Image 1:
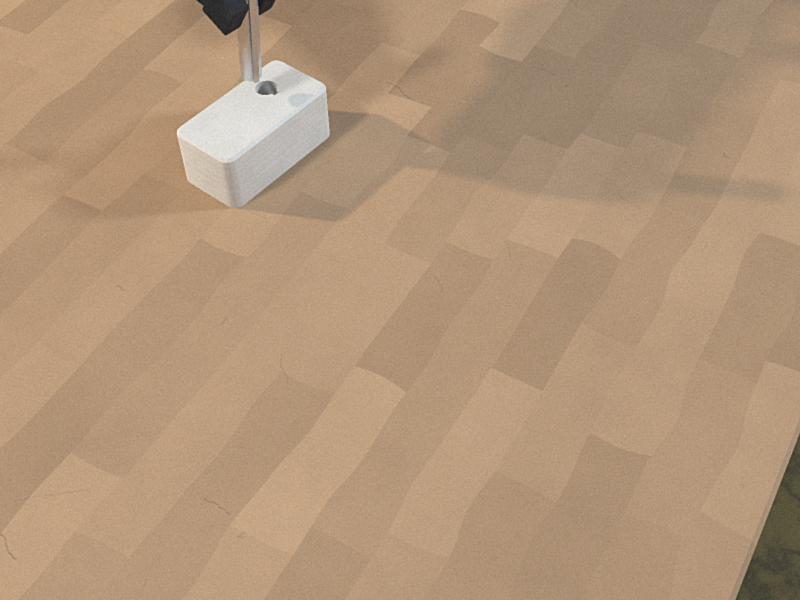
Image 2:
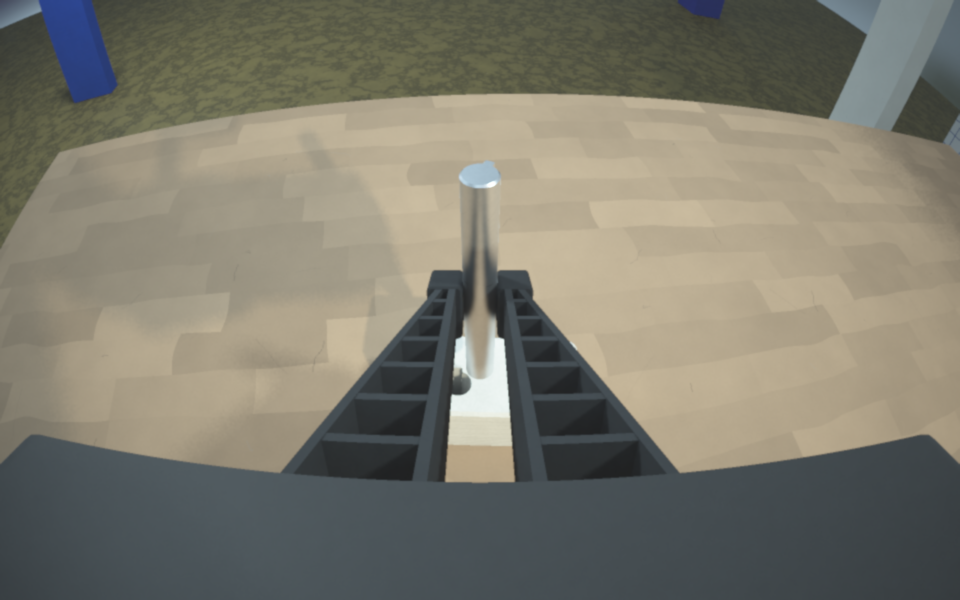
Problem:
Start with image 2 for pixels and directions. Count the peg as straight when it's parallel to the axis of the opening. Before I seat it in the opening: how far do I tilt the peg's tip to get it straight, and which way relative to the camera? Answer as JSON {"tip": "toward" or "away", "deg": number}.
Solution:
{"tip": "away", "deg": 1.7}
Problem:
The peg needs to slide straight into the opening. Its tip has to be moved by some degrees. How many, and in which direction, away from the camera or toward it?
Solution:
1.7 degrees, away from the camera.
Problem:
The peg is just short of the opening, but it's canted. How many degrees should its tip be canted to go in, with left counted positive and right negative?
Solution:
+3.6°
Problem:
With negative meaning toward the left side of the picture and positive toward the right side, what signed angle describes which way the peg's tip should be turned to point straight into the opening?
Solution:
-3.6°
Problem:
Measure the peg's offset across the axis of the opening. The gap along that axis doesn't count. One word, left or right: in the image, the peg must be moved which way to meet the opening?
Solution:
left
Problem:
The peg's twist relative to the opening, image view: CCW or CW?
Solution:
CW
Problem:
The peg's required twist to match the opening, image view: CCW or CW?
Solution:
CCW
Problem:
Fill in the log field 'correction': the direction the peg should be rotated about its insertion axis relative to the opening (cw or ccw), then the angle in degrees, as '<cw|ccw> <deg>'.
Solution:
ccw 21.8
